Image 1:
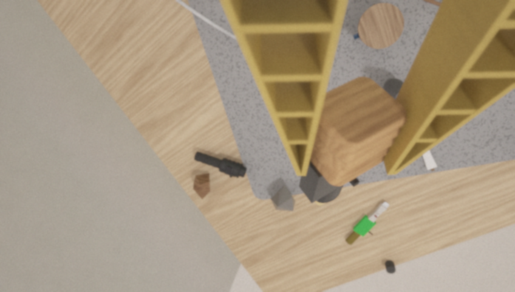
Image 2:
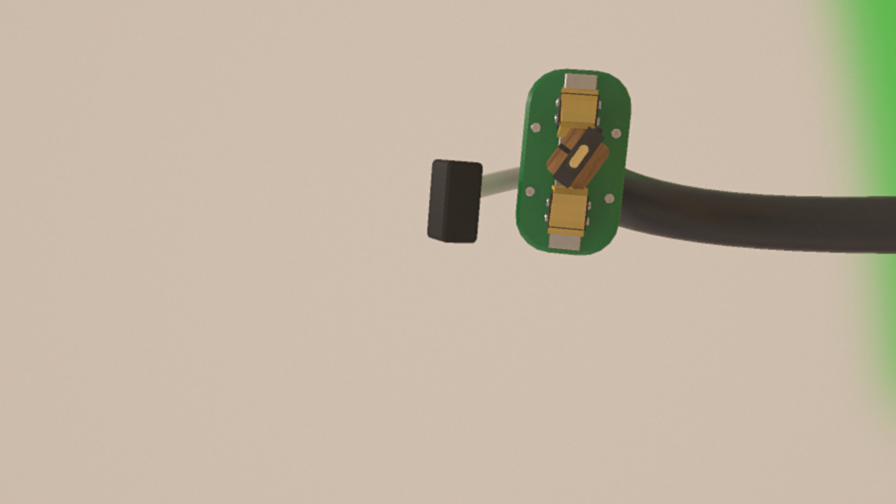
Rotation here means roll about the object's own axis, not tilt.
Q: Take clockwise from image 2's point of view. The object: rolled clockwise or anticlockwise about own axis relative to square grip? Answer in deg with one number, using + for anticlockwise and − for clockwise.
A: -30.4
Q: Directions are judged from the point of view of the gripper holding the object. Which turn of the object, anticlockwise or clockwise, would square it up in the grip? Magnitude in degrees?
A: Clockwise, 30.4°
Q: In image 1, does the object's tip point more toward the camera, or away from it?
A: Away
